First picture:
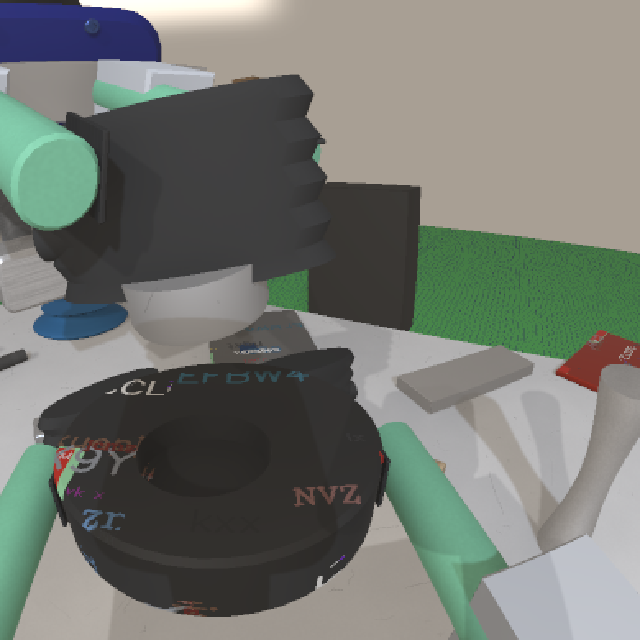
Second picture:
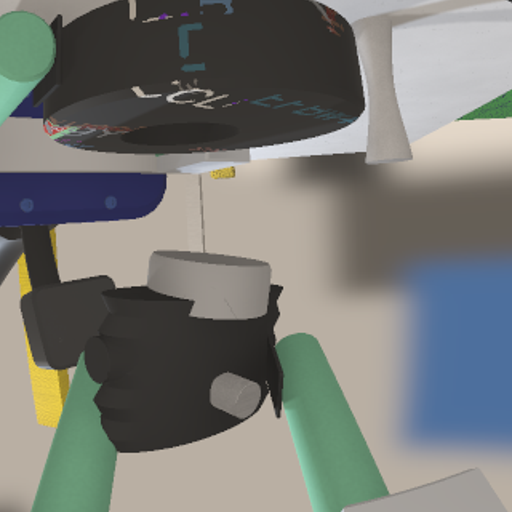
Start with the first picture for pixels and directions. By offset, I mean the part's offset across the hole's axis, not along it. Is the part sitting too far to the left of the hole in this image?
No
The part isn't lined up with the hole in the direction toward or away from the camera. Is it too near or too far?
Too far
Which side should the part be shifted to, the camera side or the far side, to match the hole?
The camera side, 6 mm.
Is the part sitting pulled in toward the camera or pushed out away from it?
Pushed out away from the camera, 6 mm.
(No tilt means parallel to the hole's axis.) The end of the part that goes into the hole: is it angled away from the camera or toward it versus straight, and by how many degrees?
Away from the camera, 5°
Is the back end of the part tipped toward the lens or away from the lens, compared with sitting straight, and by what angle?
Toward the lens, 5°
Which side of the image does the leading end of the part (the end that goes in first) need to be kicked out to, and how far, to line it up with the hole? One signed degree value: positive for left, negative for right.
8°
